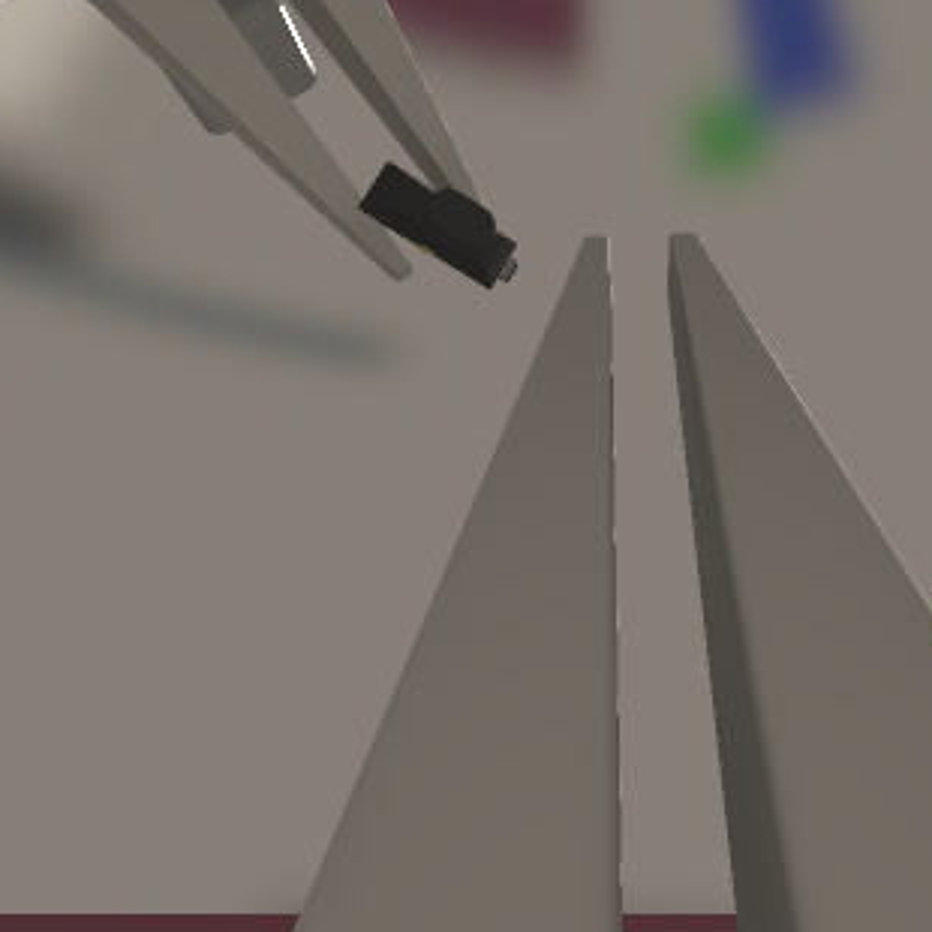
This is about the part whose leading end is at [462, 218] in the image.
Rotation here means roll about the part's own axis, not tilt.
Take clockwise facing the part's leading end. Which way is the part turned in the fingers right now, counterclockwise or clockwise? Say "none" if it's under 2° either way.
counterclockwise

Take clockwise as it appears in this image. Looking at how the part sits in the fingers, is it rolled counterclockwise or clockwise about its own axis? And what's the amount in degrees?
23.6° counterclockwise

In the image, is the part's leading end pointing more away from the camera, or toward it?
toward

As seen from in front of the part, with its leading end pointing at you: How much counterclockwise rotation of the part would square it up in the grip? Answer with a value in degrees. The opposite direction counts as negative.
-23.6

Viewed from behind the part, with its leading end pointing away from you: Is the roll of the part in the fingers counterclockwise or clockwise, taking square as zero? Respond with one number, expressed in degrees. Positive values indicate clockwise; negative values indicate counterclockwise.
23.6
